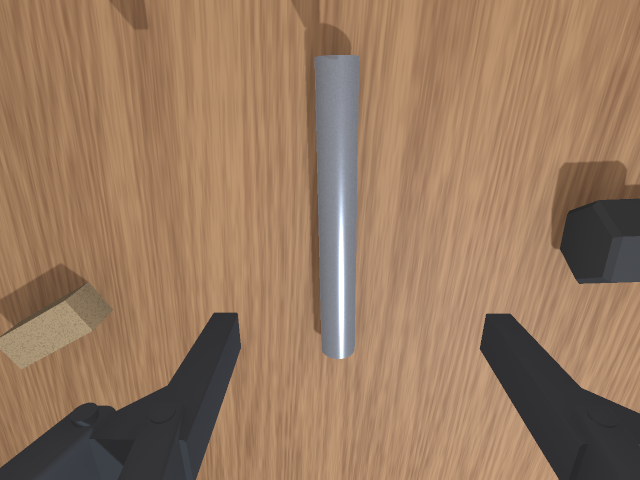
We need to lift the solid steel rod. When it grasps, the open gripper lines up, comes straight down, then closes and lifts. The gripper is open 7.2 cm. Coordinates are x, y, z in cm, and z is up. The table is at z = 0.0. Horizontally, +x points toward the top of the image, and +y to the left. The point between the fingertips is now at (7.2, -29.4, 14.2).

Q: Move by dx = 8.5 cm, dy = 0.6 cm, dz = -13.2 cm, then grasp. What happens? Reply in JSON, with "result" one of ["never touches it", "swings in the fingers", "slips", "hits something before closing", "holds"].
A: {"result": "swings in the fingers"}

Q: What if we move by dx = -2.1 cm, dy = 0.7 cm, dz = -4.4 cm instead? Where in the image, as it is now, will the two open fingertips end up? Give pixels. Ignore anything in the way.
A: (250, 311) and (418, 312)

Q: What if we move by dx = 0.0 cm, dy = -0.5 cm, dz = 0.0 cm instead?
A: (256, 331) and (500, 332)

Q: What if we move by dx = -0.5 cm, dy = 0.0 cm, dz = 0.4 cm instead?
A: (239, 353) and (485, 354)

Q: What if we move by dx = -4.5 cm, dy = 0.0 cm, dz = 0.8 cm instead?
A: (245, 462) and (469, 465)

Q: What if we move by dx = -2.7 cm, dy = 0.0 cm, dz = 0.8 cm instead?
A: (240, 421) and (479, 423)

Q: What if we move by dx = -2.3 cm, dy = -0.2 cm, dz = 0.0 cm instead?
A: (252, 391) and (478, 392)

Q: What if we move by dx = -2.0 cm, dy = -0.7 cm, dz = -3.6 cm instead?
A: (280, 319) and (457, 319)
